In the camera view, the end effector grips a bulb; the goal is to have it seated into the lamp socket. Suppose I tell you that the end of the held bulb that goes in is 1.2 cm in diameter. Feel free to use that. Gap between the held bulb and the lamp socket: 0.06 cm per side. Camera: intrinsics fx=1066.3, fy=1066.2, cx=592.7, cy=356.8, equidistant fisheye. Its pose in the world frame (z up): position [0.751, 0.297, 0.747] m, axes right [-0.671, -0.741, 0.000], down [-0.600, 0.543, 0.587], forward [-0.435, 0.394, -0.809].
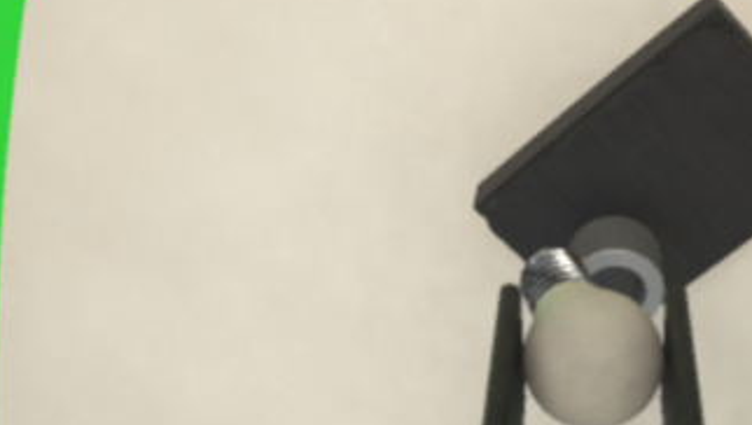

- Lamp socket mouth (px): [615, 292]
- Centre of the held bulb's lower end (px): [551, 275]
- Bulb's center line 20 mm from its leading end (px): [583, 339]
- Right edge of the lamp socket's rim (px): [646, 292]
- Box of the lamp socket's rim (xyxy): [584, 265, 646, 318]
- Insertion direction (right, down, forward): [0.00, -0.59, 0.81]
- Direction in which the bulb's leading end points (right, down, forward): [-0.28, -0.56, 0.78]
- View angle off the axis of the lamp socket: 33 degrees
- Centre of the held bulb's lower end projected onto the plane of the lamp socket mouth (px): [557, 187]
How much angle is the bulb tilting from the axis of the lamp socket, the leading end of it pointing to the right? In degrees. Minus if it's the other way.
-16
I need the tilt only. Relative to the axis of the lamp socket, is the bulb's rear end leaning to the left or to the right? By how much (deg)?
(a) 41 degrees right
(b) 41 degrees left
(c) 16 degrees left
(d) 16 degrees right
d
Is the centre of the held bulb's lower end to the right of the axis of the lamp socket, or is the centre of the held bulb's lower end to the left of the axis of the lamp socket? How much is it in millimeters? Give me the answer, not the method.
Left, 12 mm
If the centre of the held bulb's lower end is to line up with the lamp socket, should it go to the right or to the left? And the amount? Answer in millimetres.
Right, 12 mm
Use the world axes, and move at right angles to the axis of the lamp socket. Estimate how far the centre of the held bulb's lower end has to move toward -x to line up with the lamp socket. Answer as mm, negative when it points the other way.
26
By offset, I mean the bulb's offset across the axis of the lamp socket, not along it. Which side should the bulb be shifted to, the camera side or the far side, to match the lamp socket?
The far side, 25 mm.
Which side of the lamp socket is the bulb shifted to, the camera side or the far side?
The camera side, 25 mm.
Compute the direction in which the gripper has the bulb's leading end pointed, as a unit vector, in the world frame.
[0.18, 0.21, -0.96]
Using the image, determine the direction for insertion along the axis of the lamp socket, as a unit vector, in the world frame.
[0.00, 0.00, -1.00]
